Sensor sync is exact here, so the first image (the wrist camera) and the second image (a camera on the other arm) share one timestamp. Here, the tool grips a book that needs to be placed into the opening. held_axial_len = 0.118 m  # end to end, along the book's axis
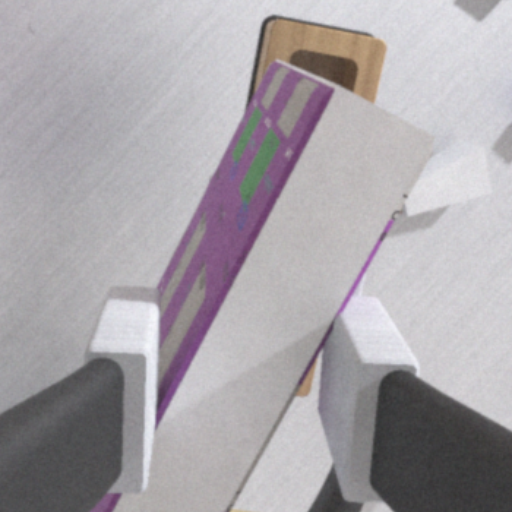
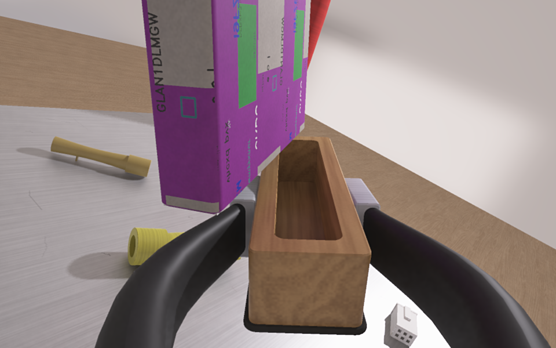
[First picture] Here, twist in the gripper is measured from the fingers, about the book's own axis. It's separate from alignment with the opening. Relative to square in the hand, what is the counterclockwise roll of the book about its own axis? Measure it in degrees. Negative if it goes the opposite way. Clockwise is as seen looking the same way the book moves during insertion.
-24
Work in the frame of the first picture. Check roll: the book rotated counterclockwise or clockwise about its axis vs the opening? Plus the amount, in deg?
clockwise, 17°
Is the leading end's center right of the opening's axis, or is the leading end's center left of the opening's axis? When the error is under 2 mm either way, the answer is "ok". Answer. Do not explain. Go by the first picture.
left
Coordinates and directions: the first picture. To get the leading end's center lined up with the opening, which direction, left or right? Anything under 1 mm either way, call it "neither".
right
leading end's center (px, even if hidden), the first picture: [224, 224]
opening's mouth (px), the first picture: [292, 219]
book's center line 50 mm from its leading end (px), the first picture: [228, 270]
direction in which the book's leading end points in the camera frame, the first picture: [-0.01, -0.28, 0.96]
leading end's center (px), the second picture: [251, 157]
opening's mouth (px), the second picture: [302, 175]
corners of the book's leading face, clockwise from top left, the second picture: [162, 206], [270, 125], [302, 128], [216, 216]
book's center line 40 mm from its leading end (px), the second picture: [251, 35]
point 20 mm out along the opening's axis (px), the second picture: [305, 121]
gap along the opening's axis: 0.8 cm
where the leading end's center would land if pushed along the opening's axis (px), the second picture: [251, 177]
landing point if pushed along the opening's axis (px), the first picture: [223, 219]
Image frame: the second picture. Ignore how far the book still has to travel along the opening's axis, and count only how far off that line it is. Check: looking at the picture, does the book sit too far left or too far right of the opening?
Too far left
